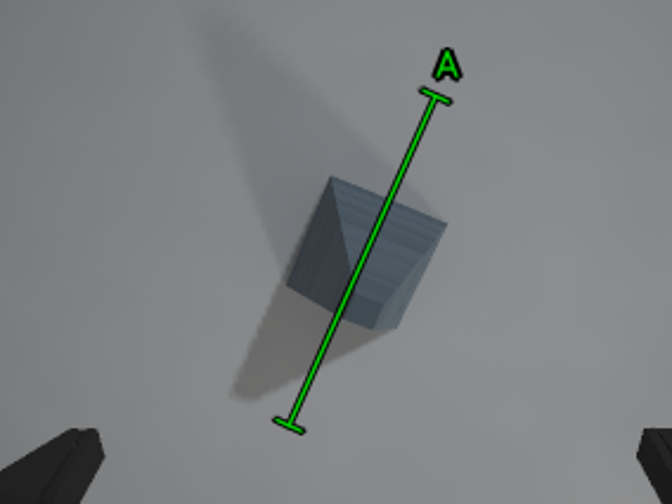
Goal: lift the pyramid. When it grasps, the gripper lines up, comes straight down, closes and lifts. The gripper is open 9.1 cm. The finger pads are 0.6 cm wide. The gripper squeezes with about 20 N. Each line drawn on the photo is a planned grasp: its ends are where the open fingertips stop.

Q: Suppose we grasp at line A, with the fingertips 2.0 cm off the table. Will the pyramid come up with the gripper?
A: Yes
